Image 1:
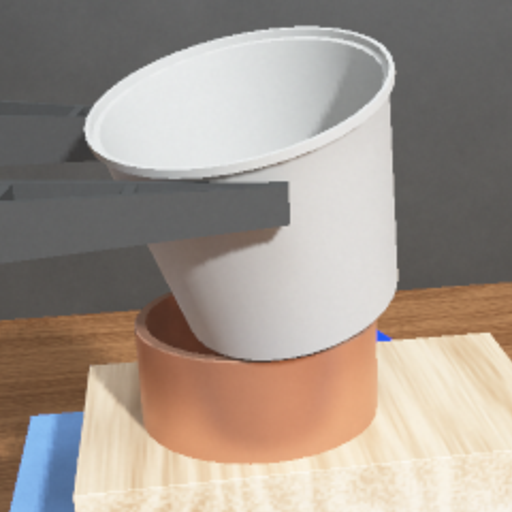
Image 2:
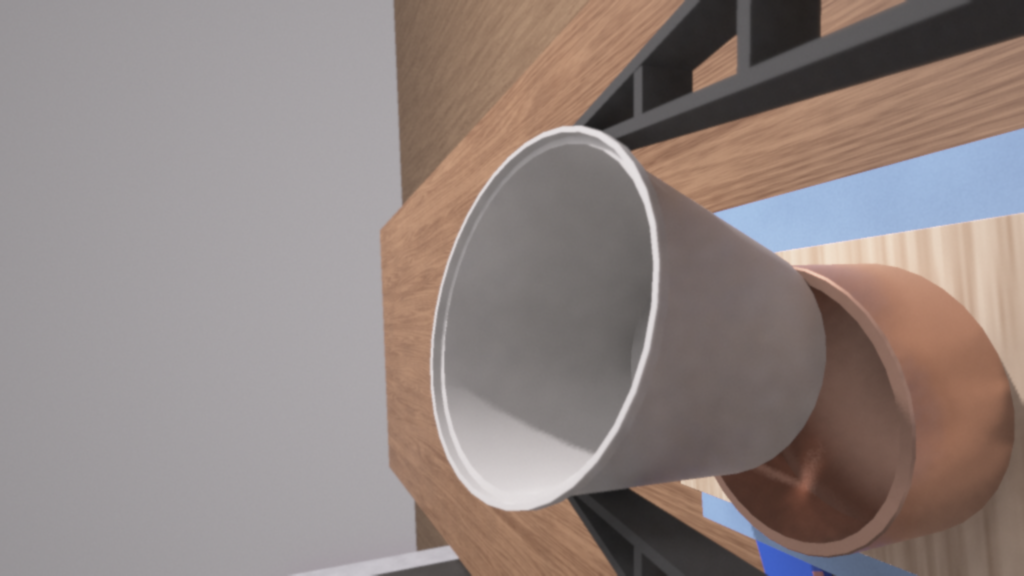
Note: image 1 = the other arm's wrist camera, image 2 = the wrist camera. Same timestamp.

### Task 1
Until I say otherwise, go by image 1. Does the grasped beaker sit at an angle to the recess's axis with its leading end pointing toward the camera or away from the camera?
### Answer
away

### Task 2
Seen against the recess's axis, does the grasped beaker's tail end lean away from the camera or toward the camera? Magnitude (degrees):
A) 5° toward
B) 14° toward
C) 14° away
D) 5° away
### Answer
B

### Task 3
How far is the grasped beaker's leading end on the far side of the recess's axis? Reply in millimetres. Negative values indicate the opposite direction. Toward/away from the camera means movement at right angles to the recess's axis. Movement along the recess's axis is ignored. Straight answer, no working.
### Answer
-11

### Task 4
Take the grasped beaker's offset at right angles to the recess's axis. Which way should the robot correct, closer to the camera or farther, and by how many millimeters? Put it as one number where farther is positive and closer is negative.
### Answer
+11 mm

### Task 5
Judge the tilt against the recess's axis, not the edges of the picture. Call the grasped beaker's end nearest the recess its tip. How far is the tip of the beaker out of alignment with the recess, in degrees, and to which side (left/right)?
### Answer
11 degrees, right

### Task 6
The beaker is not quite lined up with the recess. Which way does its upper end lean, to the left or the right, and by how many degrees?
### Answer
To the left, 11°

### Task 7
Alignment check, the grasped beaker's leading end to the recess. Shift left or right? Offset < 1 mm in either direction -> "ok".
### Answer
left

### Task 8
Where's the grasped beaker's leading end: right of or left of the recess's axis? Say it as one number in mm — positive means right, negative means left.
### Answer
9
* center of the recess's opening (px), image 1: [256, 313]
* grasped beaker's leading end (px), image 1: [292, 292]
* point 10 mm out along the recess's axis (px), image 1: [254, 276]
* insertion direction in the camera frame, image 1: [0.00, 0.93, 0.35]
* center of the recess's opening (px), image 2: [776, 405]
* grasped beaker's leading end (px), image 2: [713, 354]
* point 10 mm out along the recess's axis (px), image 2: [739, 410]
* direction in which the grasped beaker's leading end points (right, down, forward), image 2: [0.83, 0.21, 0.52]
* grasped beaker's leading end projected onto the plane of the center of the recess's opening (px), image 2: [745, 351]
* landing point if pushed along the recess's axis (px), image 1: [294, 327]
